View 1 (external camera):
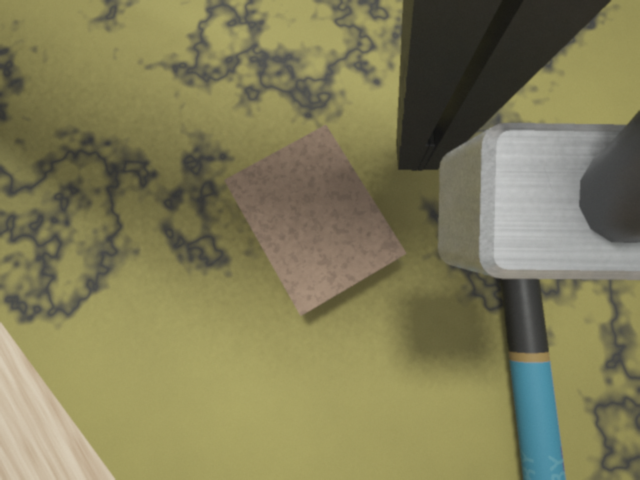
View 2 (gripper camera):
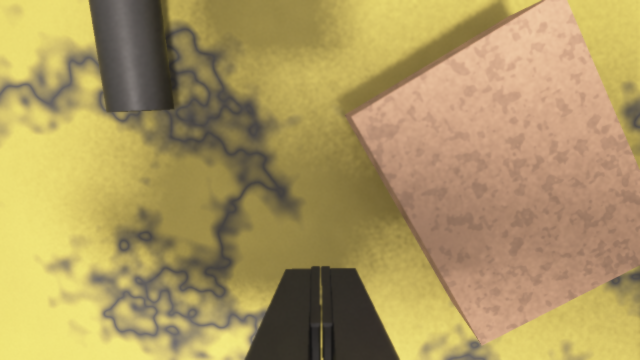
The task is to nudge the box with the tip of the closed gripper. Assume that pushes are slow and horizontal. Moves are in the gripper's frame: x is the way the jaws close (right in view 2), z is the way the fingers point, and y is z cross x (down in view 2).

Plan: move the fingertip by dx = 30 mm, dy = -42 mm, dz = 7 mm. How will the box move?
It slides, and turns clockwise by about 35° (seen from above).

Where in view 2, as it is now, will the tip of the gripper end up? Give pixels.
(438, 124)

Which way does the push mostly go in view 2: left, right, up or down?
up

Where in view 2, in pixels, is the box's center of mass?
(495, 176)

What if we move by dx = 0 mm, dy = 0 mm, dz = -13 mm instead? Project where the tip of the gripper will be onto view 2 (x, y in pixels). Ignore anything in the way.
(321, 321)

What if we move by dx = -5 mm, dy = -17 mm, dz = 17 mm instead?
(301, 203)
